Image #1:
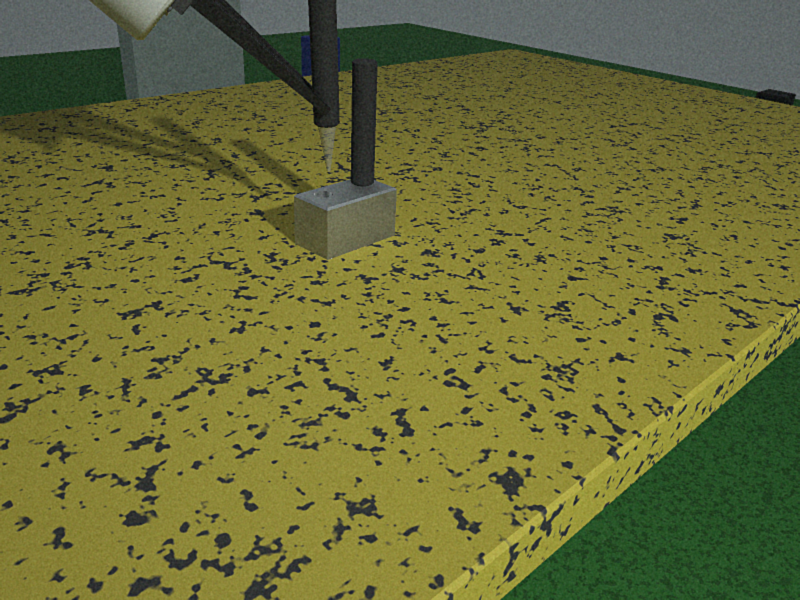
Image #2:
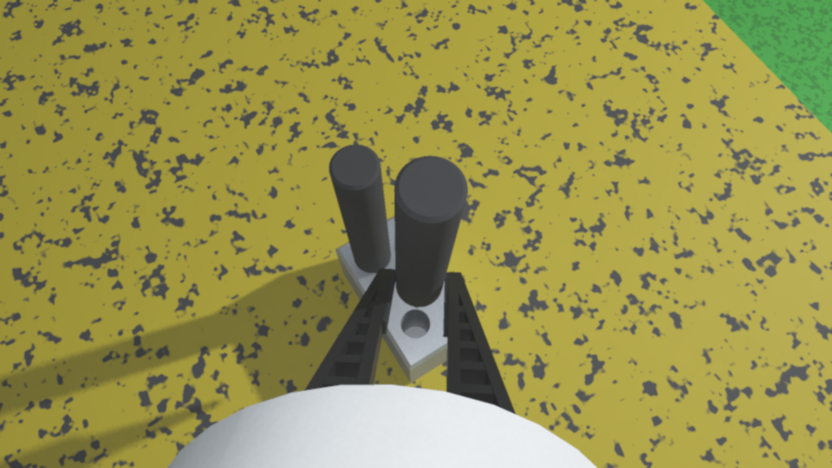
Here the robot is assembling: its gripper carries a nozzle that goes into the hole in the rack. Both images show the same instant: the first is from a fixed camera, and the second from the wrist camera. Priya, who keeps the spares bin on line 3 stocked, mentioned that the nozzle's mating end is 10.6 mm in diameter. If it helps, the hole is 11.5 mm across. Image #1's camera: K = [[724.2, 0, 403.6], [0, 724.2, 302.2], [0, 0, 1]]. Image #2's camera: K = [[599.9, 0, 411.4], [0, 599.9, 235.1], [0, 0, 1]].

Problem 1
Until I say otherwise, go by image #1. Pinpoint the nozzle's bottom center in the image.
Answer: (328, 170)
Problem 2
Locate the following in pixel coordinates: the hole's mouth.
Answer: (323, 194)
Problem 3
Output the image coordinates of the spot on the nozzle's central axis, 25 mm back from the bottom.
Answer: (327, 129)
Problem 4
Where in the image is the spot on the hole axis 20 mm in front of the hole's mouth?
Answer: (323, 162)
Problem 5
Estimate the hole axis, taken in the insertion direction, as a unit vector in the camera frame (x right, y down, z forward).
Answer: [-0.05, 0.88, 0.48]
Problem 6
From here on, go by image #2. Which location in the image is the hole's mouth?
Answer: (415, 323)
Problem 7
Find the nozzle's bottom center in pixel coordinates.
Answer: (416, 305)
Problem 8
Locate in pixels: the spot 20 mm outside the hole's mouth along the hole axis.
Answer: (415, 310)
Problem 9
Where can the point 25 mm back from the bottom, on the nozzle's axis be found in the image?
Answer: (418, 287)
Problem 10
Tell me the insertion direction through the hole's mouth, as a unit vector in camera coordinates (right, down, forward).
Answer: [0.01, 0.38, 0.93]
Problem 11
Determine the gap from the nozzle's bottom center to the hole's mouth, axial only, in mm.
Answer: 15
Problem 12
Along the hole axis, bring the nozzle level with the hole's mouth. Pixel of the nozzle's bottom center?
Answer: (416, 315)
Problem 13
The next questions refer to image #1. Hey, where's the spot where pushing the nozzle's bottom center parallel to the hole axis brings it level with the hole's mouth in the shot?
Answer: (328, 194)
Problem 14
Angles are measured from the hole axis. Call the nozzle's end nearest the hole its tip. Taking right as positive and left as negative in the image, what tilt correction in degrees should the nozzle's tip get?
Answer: -2°
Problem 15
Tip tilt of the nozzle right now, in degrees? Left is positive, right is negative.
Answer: -2°
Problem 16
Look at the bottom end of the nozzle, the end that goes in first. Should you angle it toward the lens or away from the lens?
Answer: toward
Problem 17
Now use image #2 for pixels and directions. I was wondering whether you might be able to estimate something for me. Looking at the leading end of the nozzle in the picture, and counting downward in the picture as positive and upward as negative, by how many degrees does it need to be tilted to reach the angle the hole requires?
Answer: +2°
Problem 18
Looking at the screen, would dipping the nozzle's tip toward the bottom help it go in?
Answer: Yes
